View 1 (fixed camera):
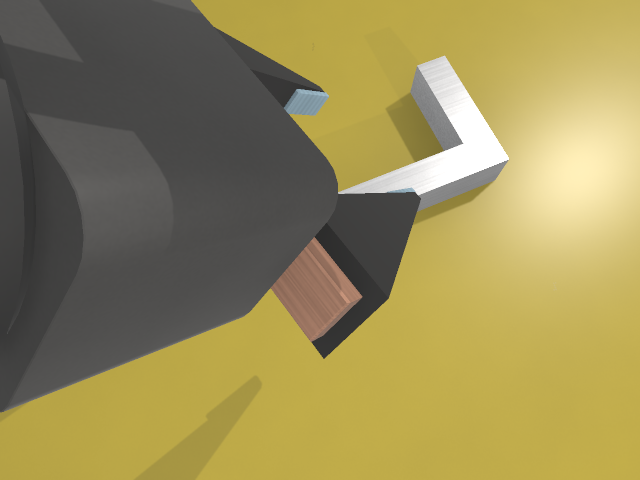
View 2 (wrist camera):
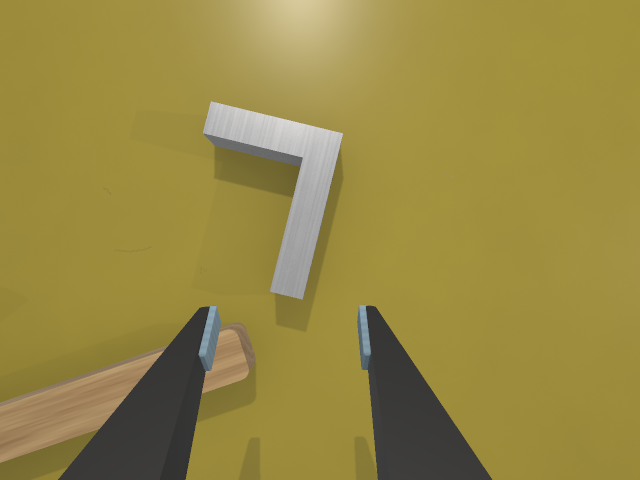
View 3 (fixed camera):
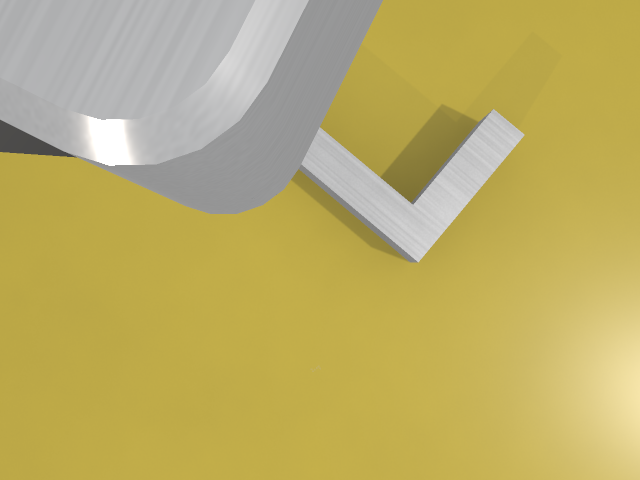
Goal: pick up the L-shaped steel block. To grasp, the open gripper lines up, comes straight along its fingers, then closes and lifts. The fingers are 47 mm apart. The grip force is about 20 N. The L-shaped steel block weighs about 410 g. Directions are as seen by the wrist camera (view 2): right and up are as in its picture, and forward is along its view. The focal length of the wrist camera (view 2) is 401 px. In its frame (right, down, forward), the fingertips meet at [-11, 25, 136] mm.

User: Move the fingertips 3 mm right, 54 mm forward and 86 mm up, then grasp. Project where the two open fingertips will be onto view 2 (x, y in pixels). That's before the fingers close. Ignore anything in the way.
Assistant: [254, 112] and [353, 111]

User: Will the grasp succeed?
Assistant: No
